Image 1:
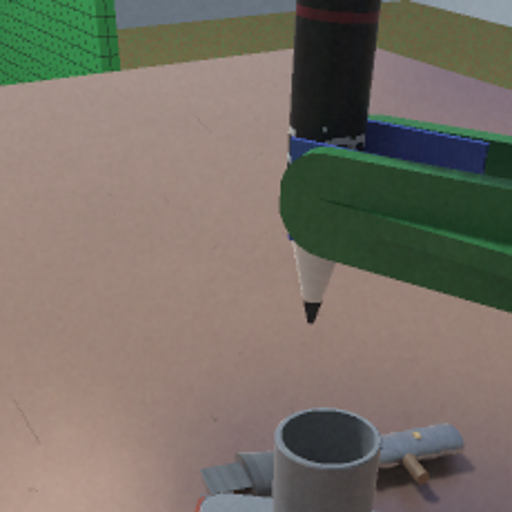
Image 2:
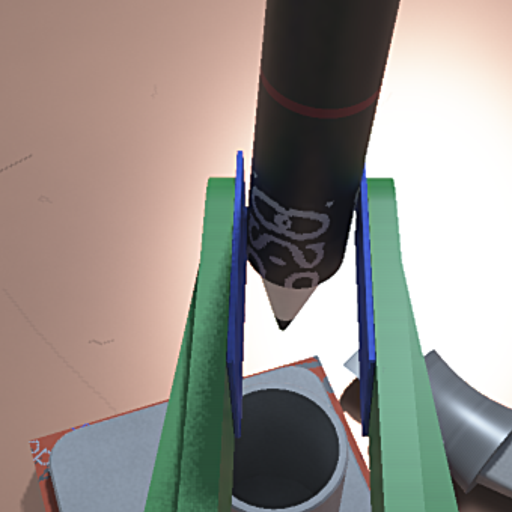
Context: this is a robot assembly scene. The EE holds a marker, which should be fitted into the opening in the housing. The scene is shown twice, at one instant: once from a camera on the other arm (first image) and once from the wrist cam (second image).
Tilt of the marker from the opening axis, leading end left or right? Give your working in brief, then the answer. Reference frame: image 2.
Leading end at [282, 327]
50 mm back along its center line: [319, 83]
If it were straight, that would be at [297, 81]
The difference has a component of 22.7 px right
At about 8.98 px/mm, that's 22.7 / 8.98 = 2.5 mm
Its rear end leans asin(2.5 / 50) = 3° that way, so its leading end points left
=> left
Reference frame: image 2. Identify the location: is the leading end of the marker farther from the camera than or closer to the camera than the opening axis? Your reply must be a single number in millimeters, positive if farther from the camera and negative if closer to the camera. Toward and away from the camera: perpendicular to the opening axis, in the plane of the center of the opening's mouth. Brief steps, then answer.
Image 2: leading end at [282, 327], opening at [273, 446]
Image 1: leading end at [310, 322], opening at [328, 436]
Let g be the gap along the axis, d the offset away from image 2's camera, and s the offset to the right in image 2
s ≈ 0.3 mm
In image 2 it looks 17.2 mm out along the axis: 0.45 g + 0.89 d = 17.2
In image 1 it looks 22.7 mm out along the axis: 0.83 g + 0.24 d + 0.5 s = 22.7
Solving: g = 25.3 mm, d = 6.5 mm
=> +6.5
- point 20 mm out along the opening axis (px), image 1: [335, 355]
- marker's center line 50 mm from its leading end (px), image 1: [336, 27]
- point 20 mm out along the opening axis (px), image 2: [277, 384]
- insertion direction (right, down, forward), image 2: [-0.05, 0.63, 0.77]
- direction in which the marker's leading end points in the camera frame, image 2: [-0.10, 0.63, 0.77]
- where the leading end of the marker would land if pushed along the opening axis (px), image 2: [277, 410]
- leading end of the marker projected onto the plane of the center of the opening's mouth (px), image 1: [304, 426]
